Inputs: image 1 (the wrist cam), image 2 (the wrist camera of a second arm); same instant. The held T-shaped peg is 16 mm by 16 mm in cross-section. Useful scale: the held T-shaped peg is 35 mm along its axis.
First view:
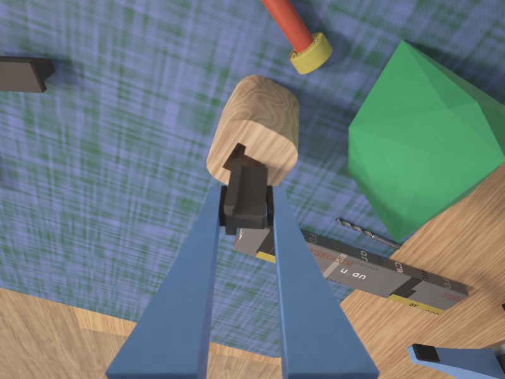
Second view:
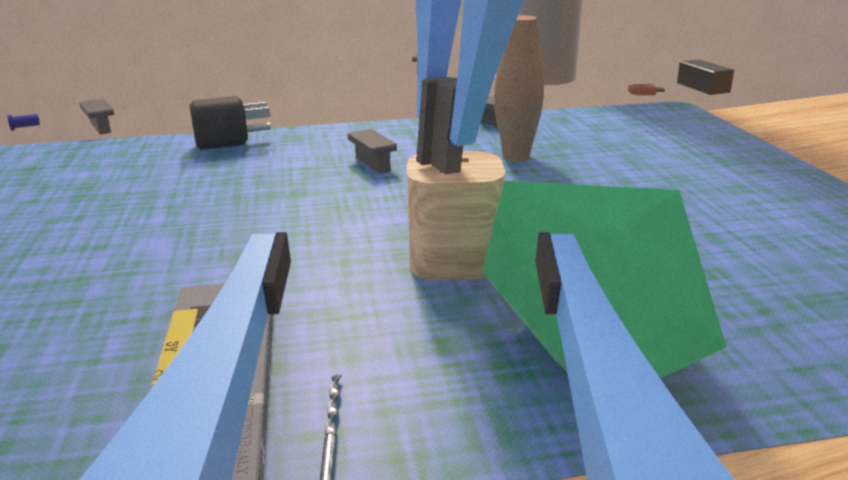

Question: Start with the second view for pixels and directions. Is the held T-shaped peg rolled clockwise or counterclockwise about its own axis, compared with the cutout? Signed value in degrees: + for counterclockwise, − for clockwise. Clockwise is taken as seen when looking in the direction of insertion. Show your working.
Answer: Across its tip, its midline runs from (427, 169) to (457, 165)
Matched to the cutout, that would run from (425, 166) to (459, 168)
So it's rolled about 29° counterclockwise
So: +29

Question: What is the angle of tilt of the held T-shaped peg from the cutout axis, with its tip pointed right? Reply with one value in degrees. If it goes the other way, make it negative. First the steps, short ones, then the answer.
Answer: Tip at (442, 167)
30 mm back along its center line: (449, 94)
If it were straight, that would be at (442, 94)
The difference has a component of 7.1 px right
At about 2.58 px/mm, that's 7.1 / 2.58 = 2.8 mm
Its rear end leans asin(2.8 / 30) = 5° that way, so its tip points left
So: -5

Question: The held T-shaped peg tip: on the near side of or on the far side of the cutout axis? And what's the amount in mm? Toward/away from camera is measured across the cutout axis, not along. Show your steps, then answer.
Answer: The second view: tip at (442, 167), cutout at (449, 165)
The first view: tip at (250, 172), cutout at (246, 163)
Let g be the gap along the axis, d the offset away from the second view's camera, and s the offset to the right in the second view
s ≈ -2.8 mm
In the second view it looks -0.9 mm out along the axis: 0.94 g + 0.34 d = -0.9
In the first view it looks 3.1 mm across the axis (right is positive): -0.93 d + 0.36 s = 3.1
Solving: g = 0.6 mm, d = -4.4 mm
So: Near side, 4.4 mm

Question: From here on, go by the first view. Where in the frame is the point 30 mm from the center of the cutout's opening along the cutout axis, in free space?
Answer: (236, 209)

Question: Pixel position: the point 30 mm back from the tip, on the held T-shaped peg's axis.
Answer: (245, 214)

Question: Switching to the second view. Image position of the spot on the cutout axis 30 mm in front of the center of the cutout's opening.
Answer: (449, 93)

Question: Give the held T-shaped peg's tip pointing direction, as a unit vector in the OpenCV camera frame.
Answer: [-0.08, 0.90, 0.43]

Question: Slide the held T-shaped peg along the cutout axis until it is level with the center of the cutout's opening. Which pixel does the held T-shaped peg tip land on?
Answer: (442, 169)

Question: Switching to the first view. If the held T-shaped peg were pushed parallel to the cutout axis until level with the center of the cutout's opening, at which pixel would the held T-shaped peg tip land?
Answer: (251, 171)

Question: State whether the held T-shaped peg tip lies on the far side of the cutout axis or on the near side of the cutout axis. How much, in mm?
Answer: Far side, 4.2 mm

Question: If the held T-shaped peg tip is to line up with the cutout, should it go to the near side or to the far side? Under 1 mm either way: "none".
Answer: Near side
